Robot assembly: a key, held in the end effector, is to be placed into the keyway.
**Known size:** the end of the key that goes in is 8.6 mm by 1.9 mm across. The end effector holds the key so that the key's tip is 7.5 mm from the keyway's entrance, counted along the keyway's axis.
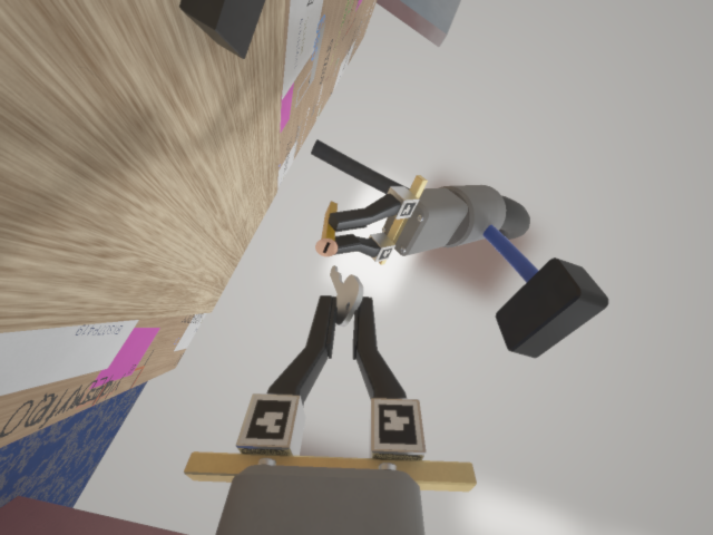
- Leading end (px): (333, 268)
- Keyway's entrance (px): (326, 247)
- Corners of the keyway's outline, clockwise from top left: (327, 241), (330, 243), (325, 253), (322, 252)
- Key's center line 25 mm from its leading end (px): (340, 284)
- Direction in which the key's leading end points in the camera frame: [-0.26, -0.35, 0.90]
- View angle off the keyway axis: 33°
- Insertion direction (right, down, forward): [-0.03, -0.58, 0.81]
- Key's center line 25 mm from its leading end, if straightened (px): (330, 293)
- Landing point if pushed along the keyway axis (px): (333, 261)

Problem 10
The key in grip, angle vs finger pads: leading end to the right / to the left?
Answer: Left

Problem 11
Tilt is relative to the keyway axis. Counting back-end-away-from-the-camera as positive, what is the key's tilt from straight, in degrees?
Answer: -16 degrees

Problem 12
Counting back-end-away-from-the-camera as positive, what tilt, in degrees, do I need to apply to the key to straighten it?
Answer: 16 degrees

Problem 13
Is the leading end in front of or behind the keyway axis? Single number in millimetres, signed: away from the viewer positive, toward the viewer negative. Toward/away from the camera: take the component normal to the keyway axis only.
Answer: +10

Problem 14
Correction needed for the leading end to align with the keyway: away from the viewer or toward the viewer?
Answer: Toward

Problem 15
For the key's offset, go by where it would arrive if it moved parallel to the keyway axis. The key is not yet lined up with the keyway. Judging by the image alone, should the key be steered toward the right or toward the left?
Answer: Toward the left

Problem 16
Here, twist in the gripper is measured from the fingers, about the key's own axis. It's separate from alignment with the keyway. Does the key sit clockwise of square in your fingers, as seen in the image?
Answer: Yes

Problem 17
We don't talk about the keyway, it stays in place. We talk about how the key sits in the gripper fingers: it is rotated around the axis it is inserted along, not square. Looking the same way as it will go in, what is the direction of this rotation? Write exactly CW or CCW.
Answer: CW

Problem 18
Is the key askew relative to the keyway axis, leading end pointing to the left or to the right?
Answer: Left

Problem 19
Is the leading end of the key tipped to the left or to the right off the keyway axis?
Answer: Left
